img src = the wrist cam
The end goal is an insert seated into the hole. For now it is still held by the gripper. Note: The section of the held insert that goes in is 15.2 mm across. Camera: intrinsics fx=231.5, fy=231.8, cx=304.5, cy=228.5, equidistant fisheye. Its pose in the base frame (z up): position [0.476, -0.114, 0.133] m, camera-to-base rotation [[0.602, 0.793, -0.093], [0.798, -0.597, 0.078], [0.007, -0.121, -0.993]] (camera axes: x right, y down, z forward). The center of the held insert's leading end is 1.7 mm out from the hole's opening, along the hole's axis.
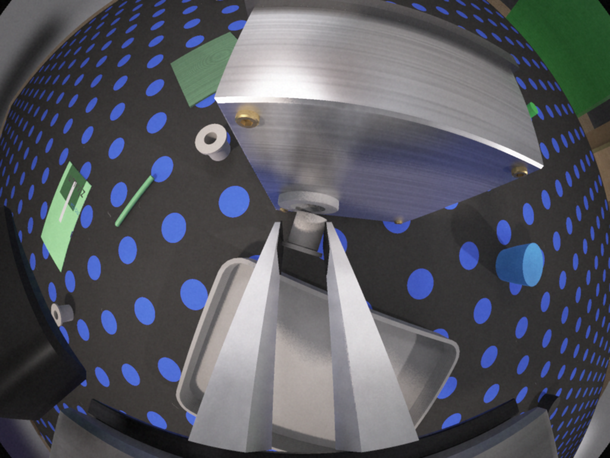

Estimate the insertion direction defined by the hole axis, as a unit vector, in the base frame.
[-0.73, 0.68, 0.00]
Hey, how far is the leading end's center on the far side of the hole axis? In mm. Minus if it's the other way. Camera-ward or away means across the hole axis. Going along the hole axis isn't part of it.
9.6
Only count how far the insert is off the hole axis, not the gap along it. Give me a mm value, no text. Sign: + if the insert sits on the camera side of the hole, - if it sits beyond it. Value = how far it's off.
-9.6
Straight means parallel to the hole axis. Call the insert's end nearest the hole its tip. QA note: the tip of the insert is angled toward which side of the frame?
Right
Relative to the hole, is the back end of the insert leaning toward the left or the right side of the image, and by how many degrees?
Toward the left side, 12 degrees
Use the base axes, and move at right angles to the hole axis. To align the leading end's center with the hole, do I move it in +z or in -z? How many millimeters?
+z, 9.6 mm
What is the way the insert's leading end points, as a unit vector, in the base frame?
[-0.58, 0.81, 0.03]
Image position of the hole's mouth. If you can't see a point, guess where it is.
(308, 207)
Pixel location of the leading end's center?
(312, 216)
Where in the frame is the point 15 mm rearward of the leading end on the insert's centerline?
(302, 245)
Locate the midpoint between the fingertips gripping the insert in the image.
(303, 233)
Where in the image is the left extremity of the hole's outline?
(290, 206)
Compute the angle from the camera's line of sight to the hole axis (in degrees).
78°
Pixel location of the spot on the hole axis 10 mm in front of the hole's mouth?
(305, 230)
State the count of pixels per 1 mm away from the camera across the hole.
0.5
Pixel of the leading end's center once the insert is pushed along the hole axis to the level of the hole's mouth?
(312, 212)
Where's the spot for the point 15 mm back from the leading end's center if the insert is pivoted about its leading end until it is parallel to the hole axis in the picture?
(309, 247)
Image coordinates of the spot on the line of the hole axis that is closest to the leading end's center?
(307, 211)
